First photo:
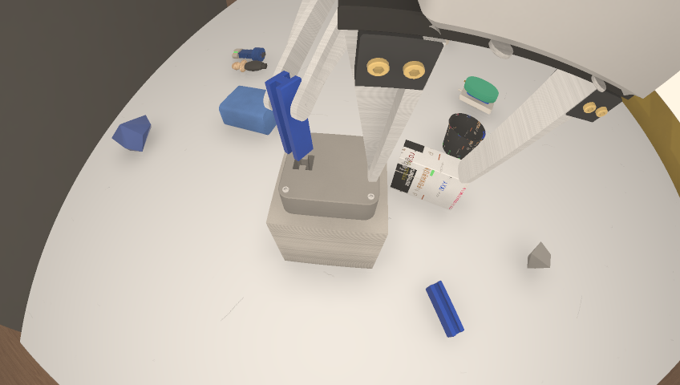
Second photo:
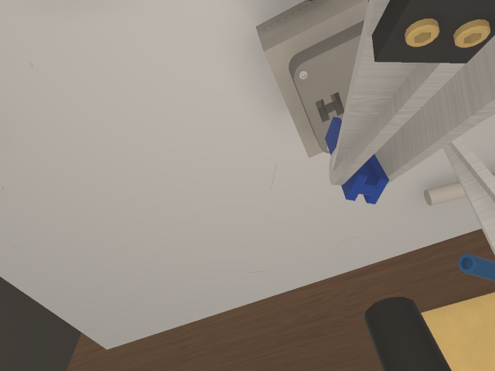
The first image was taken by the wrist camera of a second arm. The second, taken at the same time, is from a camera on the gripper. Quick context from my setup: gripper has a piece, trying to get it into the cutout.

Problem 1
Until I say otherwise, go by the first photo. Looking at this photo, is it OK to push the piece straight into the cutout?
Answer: Not yet. Tilt the piece's back end 3.7° right, pivoting on its tip. Roll it 36.7° counterclockwise, as seen from its back end. Move the piece 2.0 mm right and 5.1 mm away from the camera. Then guide it straight in.
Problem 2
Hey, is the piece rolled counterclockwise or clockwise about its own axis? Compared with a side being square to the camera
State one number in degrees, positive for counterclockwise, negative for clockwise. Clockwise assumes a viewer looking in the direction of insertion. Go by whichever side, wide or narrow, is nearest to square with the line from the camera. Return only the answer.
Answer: 33.0
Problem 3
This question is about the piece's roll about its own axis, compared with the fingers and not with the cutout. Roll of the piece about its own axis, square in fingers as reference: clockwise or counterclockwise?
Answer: Clockwise
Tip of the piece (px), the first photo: (299, 151)
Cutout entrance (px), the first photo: (303, 161)
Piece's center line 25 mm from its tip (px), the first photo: (291, 120)
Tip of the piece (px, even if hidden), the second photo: (340, 129)
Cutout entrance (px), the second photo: (330, 107)
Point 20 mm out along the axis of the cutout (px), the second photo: (339, 122)
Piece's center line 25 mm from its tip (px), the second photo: (351, 154)
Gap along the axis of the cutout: 16.8 mm
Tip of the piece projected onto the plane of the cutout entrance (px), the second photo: (332, 116)
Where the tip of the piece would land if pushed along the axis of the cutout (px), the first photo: (301, 168)
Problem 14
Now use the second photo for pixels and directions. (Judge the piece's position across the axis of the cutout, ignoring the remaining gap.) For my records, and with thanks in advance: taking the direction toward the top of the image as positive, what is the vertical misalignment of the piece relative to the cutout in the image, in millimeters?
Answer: -5.2 mm
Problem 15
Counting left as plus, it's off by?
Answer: -1.9 mm
